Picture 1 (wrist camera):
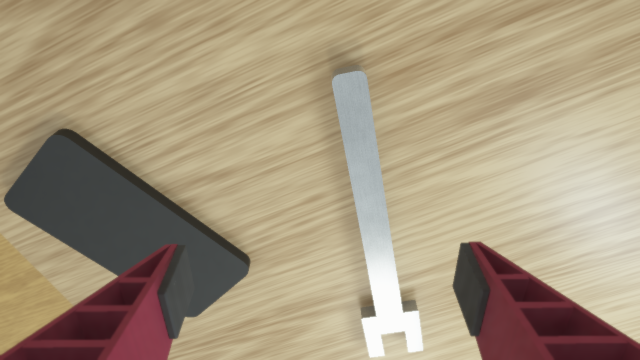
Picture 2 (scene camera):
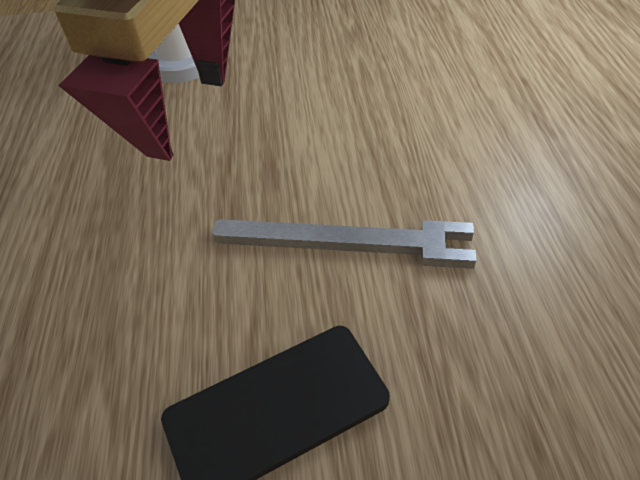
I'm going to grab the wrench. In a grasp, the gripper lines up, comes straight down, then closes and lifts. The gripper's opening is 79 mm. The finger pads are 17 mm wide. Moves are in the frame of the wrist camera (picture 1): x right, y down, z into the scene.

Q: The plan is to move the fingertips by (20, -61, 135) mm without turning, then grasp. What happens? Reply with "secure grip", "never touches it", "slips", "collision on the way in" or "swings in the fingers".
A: swings in the fingers
